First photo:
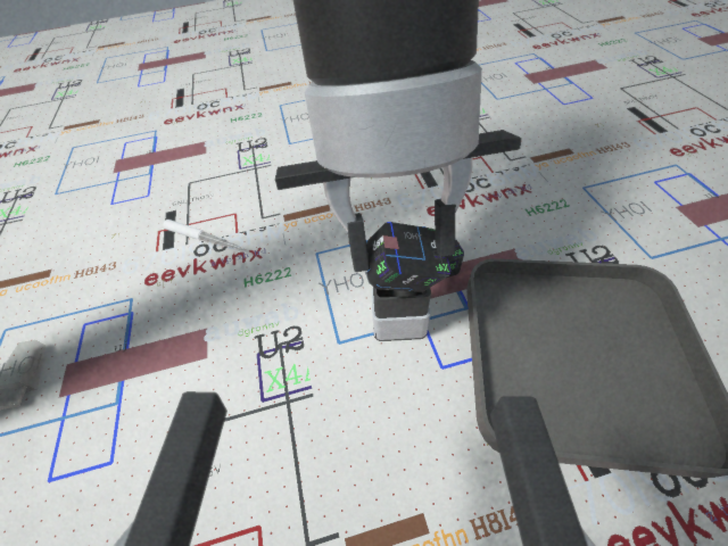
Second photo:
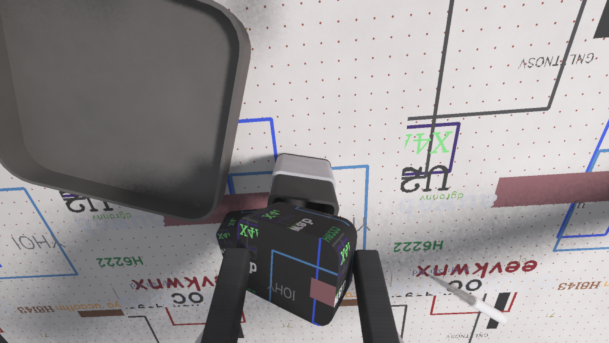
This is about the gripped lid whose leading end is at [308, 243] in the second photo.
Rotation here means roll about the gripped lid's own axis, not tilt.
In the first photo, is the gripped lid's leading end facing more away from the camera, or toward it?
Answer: away

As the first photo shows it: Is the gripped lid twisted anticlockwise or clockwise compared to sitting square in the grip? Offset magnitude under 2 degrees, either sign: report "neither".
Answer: clockwise

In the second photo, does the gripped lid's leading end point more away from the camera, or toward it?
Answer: away
